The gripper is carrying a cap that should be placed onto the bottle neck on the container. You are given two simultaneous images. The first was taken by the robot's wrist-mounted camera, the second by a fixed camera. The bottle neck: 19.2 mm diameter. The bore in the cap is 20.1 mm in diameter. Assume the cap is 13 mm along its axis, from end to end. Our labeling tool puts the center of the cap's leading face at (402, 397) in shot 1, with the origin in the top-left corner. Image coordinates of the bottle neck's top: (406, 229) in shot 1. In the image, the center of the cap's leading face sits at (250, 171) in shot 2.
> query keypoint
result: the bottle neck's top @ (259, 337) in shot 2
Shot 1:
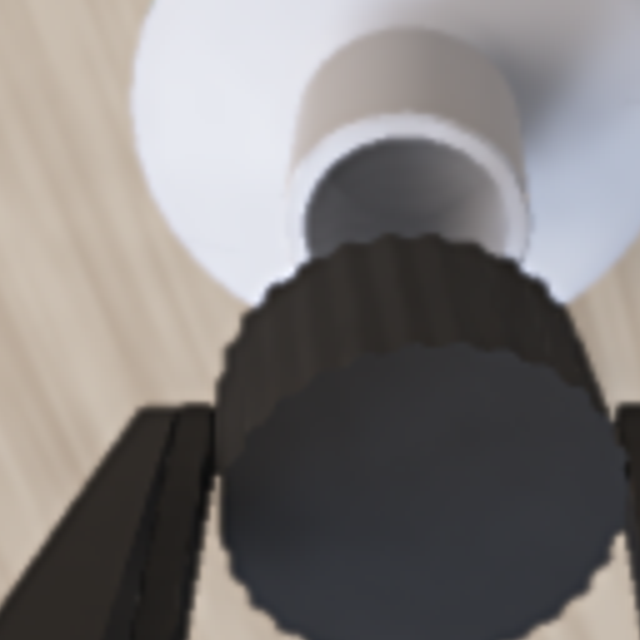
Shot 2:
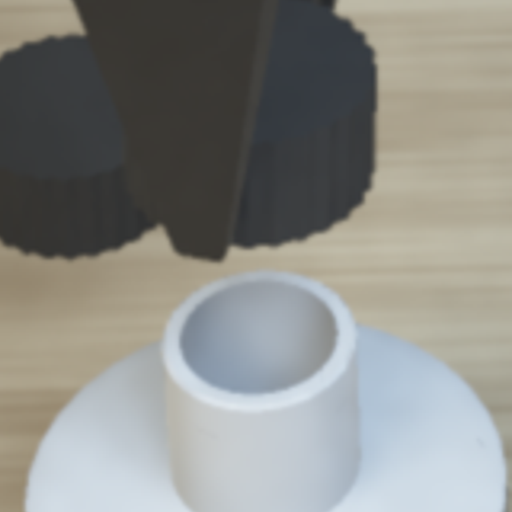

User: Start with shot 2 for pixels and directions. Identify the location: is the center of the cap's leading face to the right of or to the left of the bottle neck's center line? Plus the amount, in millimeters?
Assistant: 0.0 mm
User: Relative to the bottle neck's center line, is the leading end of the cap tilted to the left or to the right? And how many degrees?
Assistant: left, 3 degrees
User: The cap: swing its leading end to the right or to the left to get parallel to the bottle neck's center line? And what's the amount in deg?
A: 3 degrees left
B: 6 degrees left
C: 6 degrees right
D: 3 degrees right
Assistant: D
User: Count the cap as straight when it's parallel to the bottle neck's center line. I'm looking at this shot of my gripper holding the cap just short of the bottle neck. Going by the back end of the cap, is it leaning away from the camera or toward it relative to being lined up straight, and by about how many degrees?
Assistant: Away from the camera, 6°
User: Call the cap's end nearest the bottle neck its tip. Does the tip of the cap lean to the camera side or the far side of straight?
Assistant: It leans to the camera side, by 6°.
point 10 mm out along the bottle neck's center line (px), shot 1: (405, 294)
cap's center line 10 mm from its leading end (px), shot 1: (421, 490)
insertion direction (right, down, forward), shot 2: [-0.07, 0.80, 0.60]
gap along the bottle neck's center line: 23.2 mm
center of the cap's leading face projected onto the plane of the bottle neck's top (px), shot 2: (259, 338)
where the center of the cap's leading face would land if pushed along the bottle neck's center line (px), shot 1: (404, 230)
